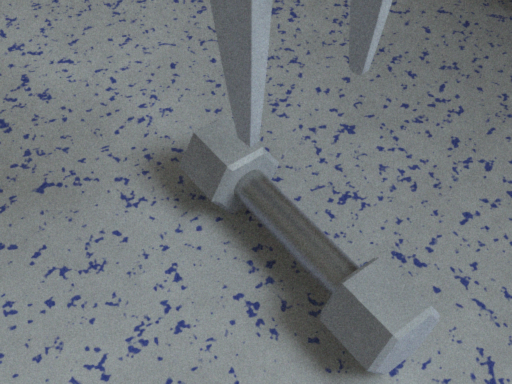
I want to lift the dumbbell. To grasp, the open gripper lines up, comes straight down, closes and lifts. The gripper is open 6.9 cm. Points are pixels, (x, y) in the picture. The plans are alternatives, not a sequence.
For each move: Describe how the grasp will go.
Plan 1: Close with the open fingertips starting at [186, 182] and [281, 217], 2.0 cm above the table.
A finger hits the dumbbell on the way in.
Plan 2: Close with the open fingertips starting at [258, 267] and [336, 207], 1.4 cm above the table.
It's held firmly, and lifts cleanly.
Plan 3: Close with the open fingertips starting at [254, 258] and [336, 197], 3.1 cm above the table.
It slips out of the fingers as they lift.
